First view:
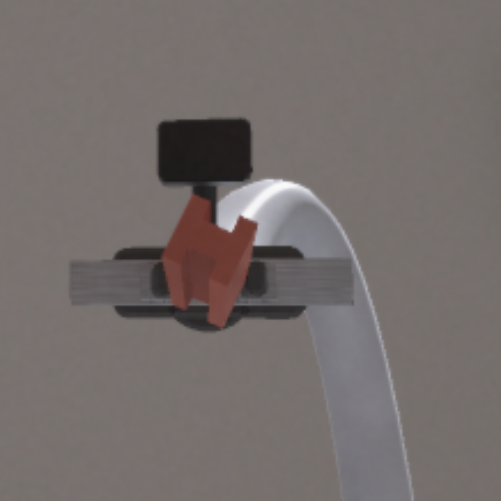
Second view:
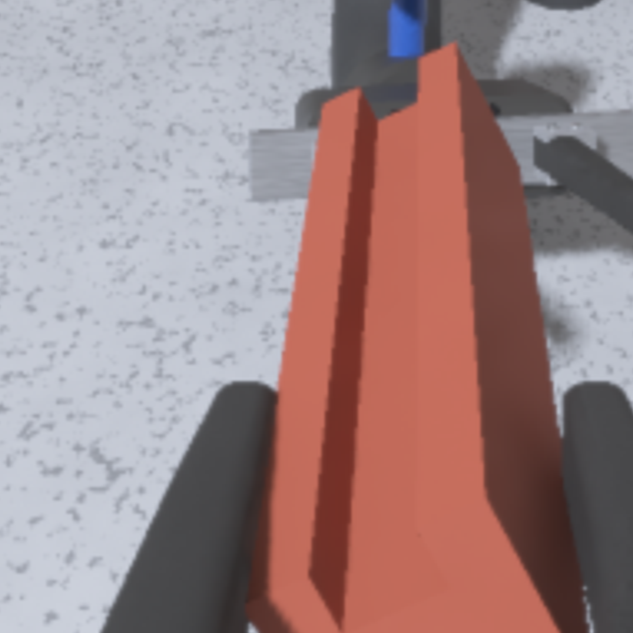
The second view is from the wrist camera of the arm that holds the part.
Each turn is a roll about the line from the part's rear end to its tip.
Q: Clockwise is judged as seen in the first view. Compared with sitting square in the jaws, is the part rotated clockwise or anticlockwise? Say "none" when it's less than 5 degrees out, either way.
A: clockwise
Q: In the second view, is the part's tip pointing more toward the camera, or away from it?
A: away
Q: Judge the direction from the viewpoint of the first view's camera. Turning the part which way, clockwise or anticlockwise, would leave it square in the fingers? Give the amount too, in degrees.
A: 26 degrees anticlockwise
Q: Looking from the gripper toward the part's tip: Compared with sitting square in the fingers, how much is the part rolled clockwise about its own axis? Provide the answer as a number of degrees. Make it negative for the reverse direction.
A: -26
